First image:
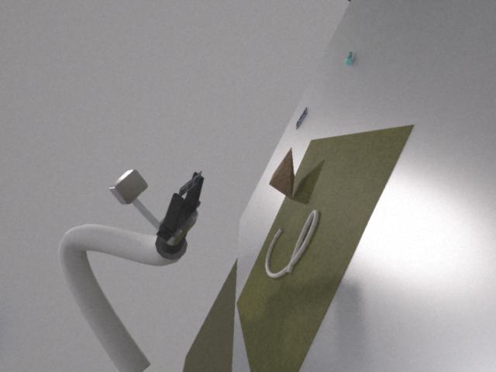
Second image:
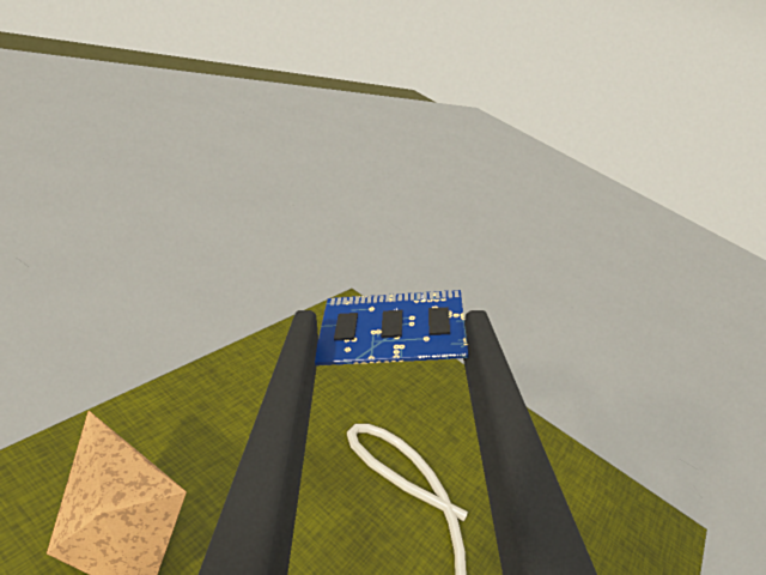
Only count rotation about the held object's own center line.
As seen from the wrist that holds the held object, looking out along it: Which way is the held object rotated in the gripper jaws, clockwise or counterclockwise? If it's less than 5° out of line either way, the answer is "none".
counterclockwise

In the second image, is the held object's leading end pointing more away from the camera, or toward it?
away
